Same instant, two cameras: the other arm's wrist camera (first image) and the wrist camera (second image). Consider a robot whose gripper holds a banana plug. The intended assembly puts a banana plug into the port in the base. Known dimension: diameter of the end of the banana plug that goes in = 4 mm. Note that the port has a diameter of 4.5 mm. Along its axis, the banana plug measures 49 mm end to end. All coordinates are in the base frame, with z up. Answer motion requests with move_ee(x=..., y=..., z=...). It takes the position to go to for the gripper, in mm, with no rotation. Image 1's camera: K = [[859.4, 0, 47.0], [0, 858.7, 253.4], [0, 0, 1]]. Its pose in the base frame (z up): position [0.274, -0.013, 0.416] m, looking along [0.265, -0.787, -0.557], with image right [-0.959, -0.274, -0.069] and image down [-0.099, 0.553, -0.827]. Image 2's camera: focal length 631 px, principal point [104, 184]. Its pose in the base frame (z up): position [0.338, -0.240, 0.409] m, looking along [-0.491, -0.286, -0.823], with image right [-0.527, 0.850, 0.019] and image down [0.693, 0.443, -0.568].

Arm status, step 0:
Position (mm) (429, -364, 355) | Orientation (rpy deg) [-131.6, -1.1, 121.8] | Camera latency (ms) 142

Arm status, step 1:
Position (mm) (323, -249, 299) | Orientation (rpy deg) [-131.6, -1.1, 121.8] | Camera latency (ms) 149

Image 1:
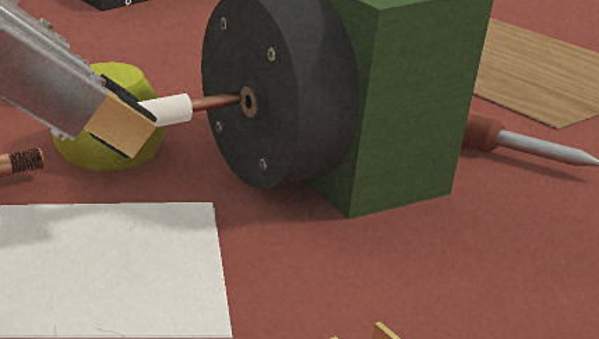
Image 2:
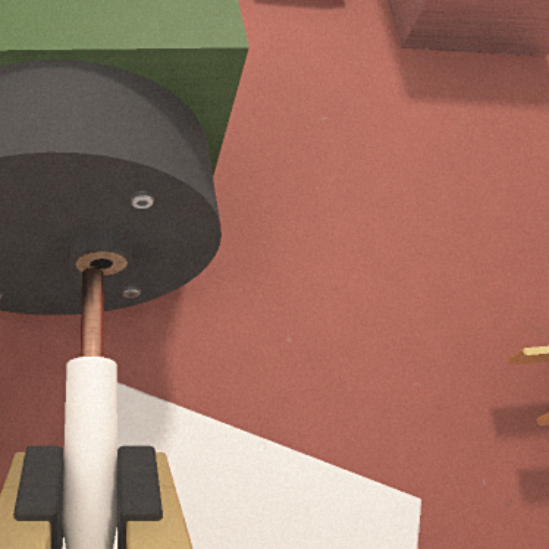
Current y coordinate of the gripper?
-249 mm
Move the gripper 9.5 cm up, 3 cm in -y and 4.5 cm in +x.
move_ee(x=368, y=-279, z=394)
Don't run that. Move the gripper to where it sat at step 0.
move_ee(x=429, y=-364, z=355)
